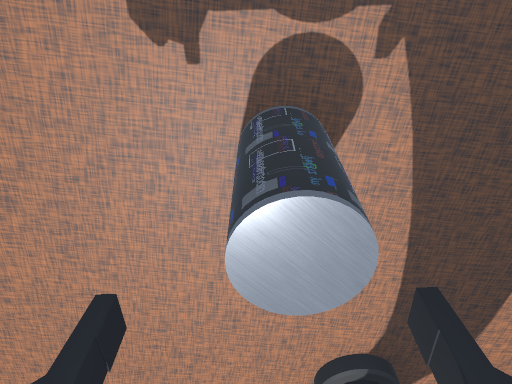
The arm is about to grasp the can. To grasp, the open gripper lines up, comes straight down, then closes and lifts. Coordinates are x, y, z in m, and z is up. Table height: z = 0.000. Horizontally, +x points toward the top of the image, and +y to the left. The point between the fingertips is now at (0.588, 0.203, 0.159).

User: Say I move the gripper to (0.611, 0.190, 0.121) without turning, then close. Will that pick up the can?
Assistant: No

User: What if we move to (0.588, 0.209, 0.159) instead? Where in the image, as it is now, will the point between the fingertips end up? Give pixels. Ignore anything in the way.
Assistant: (248, 308)

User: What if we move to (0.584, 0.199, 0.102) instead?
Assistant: (272, 218)
